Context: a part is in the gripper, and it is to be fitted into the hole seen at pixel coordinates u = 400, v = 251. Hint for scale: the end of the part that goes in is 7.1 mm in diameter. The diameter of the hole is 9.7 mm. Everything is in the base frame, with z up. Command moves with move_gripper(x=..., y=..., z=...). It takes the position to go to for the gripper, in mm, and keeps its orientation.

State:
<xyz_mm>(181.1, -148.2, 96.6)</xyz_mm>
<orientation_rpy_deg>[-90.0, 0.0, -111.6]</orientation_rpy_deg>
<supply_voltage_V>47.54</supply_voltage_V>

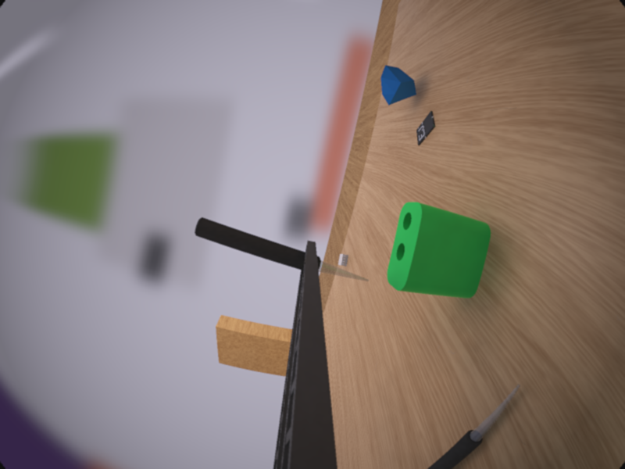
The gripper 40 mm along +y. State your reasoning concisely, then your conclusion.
Now at (181.1, -148.2, 96.6)
Move by (0.0, 40.0, 0.0)
x: 181.1 + 0.0 = 181.1
y: -148.2 + 40.0 = -108.2
z: 96.6 + 0.0 = 96.6
Answer: move_gripper(x=181.1, y=-108.2, z=96.6)
